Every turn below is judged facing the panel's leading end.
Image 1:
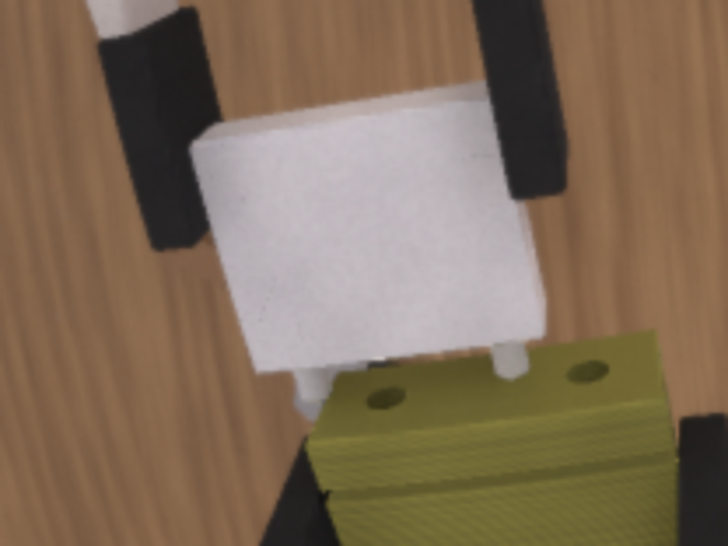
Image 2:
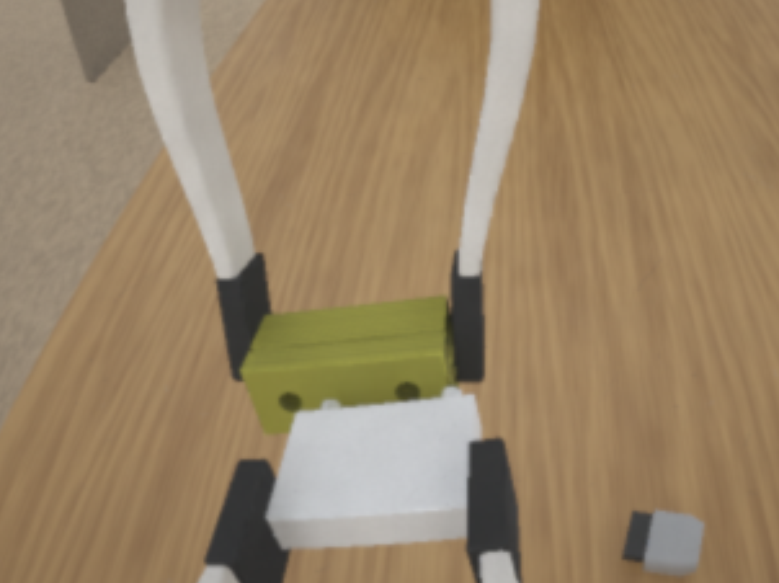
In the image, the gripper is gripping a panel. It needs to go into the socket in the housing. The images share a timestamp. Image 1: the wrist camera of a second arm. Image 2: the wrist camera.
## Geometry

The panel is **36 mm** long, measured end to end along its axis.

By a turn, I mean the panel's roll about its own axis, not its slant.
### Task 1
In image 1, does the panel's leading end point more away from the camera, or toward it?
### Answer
away
